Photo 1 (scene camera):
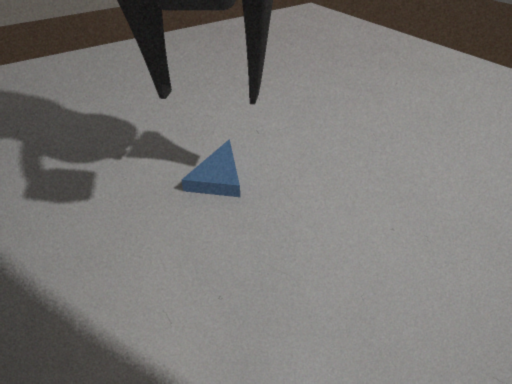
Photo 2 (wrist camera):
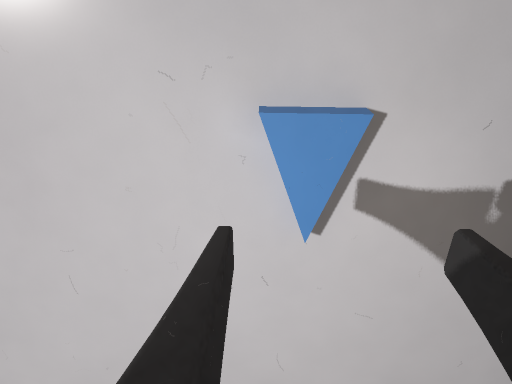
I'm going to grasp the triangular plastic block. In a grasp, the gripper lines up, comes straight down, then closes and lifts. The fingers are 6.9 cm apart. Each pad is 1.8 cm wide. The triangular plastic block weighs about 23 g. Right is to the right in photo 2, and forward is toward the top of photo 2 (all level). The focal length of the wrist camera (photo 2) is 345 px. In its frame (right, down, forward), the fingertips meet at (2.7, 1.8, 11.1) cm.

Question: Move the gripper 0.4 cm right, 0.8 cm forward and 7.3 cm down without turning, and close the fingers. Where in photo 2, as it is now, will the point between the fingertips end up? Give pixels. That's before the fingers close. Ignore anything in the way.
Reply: (322, 149)

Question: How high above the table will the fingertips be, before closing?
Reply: 0.6 cm

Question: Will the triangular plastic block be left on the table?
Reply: No
